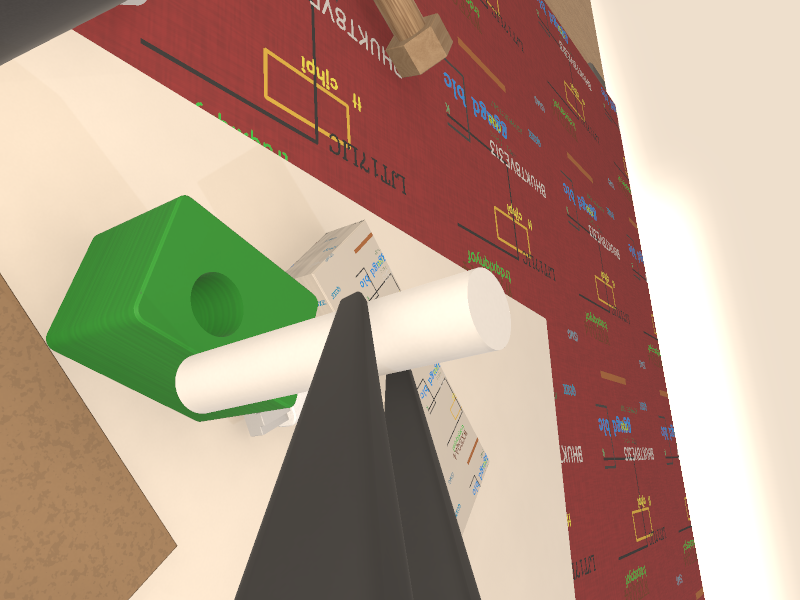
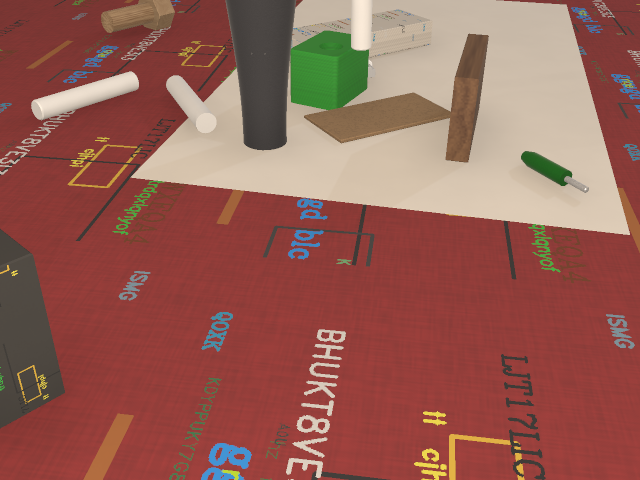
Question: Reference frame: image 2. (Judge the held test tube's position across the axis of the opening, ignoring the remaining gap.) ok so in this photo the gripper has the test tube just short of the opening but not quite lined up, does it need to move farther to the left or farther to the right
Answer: farther to the left

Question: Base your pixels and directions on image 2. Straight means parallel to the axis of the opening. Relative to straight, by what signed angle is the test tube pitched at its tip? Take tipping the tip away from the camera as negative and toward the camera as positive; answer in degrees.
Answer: -3°

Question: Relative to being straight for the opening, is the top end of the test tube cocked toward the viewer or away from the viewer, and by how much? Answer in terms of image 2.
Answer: Toward the viewer, 3°

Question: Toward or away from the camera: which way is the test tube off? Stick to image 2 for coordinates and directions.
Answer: Toward the camera

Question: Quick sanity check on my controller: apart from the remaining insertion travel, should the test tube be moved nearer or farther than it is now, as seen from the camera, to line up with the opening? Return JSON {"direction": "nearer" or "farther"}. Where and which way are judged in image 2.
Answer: {"direction": "farther"}
